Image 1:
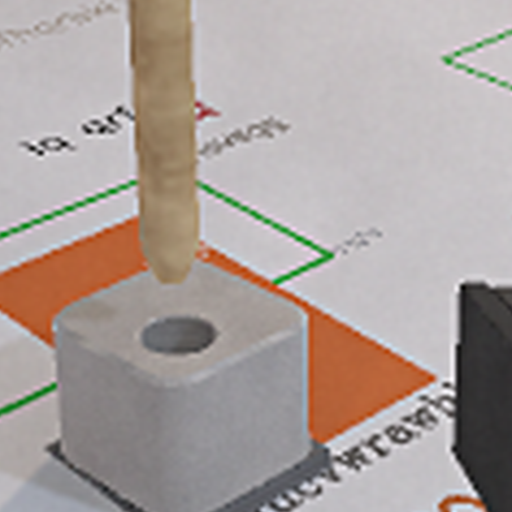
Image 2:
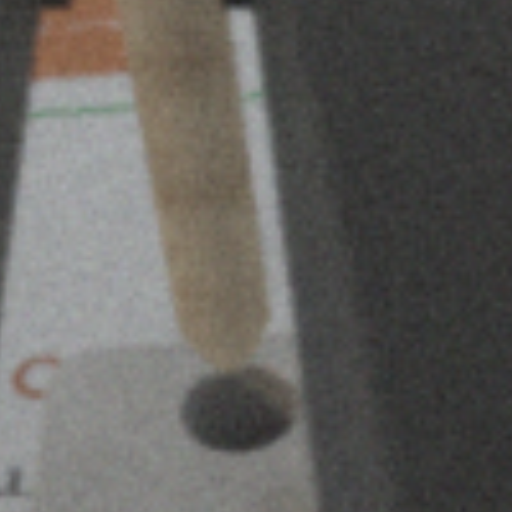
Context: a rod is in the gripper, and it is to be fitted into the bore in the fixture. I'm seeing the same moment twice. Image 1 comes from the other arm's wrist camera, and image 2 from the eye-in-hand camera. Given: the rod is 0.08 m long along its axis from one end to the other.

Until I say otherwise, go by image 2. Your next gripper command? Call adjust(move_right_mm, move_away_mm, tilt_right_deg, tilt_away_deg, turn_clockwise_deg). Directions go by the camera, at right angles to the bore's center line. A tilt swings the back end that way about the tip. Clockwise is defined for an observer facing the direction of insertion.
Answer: adjust(0.3, 1.0, 0, 0, 0)
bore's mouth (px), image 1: (177, 334)
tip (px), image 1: (171, 277)
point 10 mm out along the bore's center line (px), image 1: (175, 282)
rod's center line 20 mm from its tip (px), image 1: (166, 171)
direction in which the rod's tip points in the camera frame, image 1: [0.06, 0.94, 0.34]
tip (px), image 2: (229, 354)
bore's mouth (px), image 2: (241, 407)
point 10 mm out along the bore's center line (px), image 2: (231, 350)
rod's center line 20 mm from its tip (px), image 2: (208, 225)
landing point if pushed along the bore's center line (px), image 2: (239, 414)
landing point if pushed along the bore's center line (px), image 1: (173, 331)
